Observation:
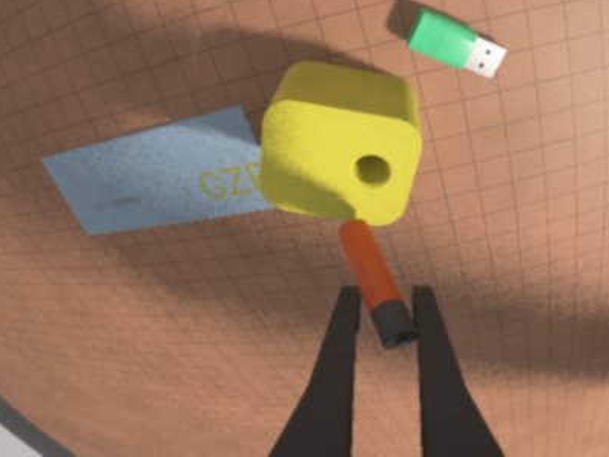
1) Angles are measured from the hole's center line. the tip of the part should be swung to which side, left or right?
right
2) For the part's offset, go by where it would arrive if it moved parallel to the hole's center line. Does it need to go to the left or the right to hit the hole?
right
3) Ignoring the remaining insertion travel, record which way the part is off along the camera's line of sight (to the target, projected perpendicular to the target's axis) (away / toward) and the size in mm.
Away, 19.6 mm
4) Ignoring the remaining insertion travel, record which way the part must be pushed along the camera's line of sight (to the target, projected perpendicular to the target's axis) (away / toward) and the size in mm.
Toward, 19.6 mm
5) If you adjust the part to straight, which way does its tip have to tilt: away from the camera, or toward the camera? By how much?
Away from the camera, 5.8 degrees
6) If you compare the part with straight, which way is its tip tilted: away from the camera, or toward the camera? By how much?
Toward the camera, 5.8 degrees
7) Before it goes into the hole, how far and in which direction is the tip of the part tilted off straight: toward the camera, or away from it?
5.8° toward the camera
